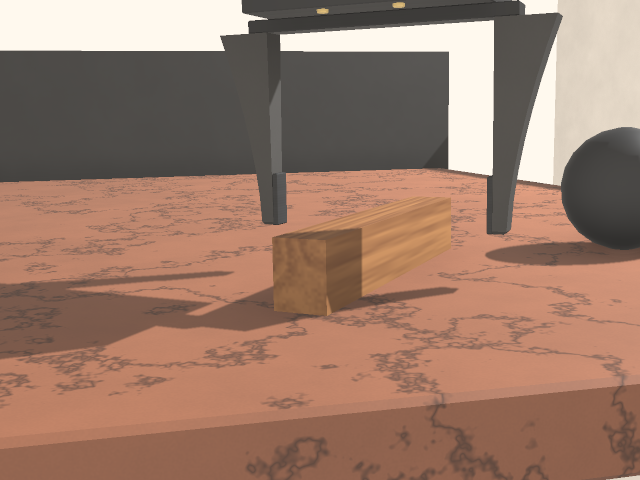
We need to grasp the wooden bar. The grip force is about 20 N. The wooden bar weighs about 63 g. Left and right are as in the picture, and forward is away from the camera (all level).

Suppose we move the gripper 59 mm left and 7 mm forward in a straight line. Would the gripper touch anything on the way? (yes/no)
yes
